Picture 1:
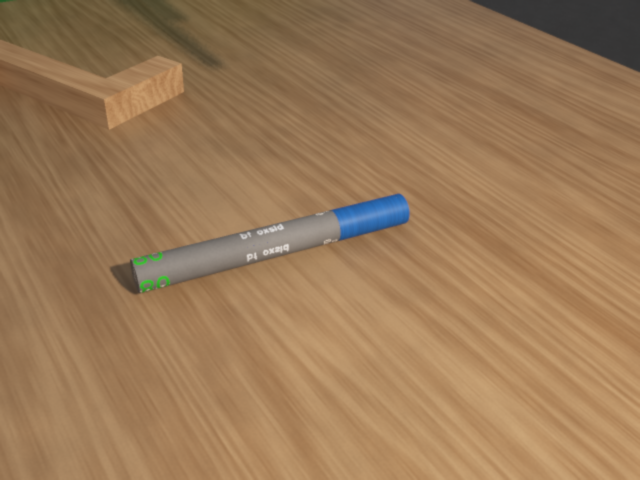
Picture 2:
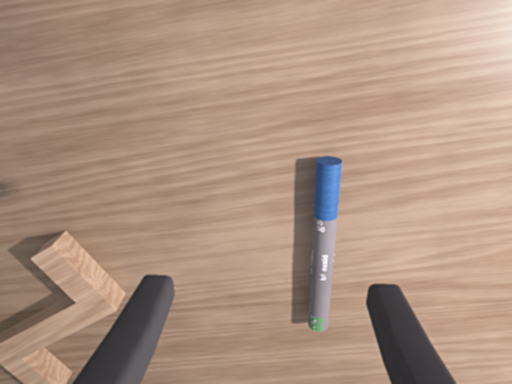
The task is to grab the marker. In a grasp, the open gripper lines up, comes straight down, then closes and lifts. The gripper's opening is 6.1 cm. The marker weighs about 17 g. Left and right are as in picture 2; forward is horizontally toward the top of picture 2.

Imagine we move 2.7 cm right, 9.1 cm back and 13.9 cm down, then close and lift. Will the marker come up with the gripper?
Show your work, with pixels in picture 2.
Open fingertips: (266, 262) and (349, 265)
Their height above the table: 0.6 cm
Way in: clear.
The fingers overlap it by 1.0 cm from their tips.
Width at the pads: 1.6 cm
Once gripped, the pads press on it about 5° from head-on.
Weight: about 17 g
Center of mass: (323, 251), 1.4 cm horizontally from the middle of where it's gripped
The pads can hold that.
Answer: Yes.
